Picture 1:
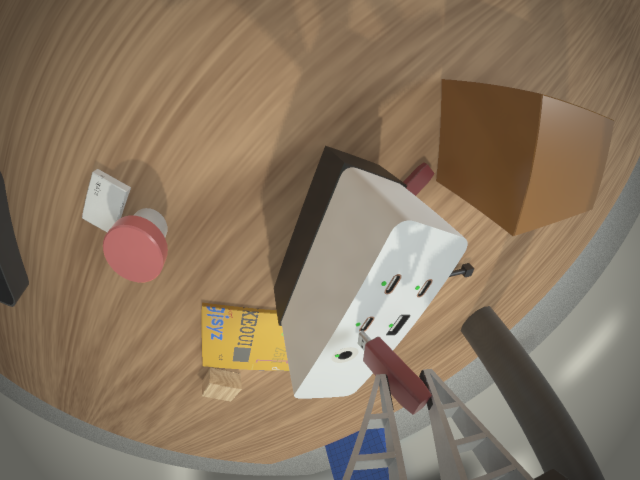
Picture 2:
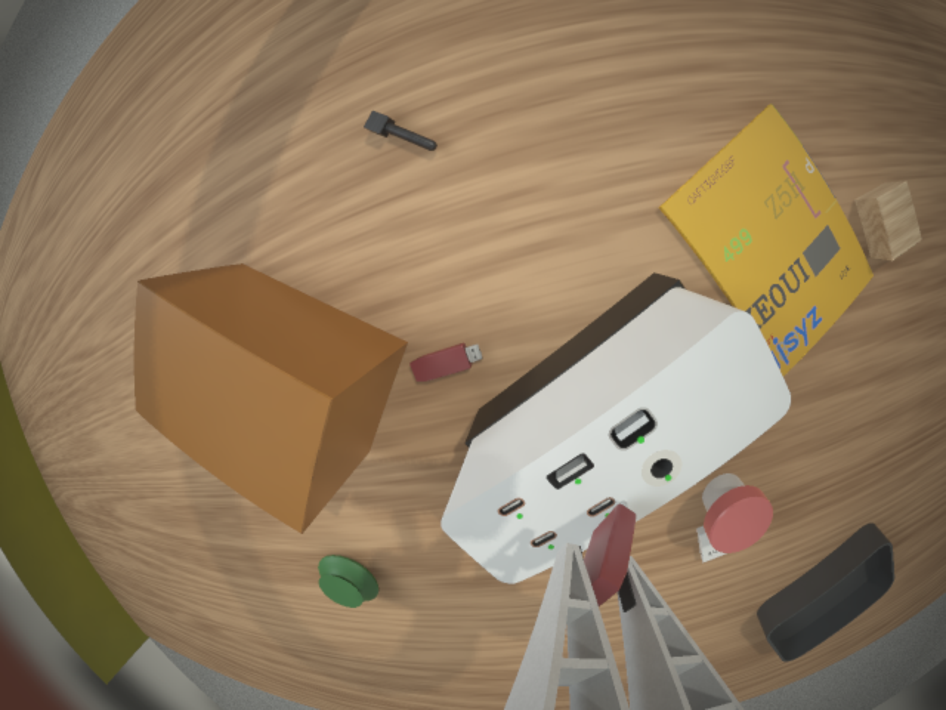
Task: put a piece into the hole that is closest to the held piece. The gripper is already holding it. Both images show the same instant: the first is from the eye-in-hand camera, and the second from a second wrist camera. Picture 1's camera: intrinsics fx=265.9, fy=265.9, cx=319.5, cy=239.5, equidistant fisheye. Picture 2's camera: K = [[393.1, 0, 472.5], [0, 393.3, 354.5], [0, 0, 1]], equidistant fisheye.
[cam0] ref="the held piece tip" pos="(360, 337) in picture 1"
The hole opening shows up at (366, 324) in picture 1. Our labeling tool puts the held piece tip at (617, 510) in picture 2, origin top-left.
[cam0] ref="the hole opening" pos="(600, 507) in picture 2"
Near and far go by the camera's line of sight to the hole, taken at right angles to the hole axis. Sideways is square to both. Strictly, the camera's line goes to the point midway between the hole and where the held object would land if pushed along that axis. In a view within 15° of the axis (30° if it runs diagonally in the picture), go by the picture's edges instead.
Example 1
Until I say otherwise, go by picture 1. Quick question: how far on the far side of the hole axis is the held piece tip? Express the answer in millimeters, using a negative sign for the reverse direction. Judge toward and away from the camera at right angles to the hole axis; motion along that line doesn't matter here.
1.9

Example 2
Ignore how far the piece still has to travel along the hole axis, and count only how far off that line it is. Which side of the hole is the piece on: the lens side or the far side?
the far side

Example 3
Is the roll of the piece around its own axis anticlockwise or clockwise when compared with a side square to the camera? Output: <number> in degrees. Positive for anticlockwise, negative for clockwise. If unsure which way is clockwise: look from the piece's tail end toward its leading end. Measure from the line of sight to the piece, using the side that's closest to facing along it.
-27

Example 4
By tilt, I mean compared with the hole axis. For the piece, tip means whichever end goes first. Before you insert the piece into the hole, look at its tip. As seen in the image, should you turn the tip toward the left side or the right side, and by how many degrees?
The right side, 16 degrees

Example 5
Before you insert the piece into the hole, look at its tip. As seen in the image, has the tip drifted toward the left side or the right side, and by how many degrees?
The left side, 16 degrees

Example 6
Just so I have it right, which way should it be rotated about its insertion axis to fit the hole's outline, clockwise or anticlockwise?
Clockwise

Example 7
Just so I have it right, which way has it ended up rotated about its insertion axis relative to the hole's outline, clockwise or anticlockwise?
Anticlockwise
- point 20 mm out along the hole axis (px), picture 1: (385, 365)
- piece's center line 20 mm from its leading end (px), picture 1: (391, 372)
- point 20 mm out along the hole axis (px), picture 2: (607, 552)
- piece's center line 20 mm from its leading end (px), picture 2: (607, 550)
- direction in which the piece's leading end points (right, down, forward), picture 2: [0.43, -0.16, 0.89]
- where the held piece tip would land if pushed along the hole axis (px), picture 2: (616, 504)
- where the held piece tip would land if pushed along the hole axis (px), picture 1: (357, 331)

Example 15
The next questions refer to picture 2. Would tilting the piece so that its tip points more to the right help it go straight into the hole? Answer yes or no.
no

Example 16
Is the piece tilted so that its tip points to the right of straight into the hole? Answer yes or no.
yes
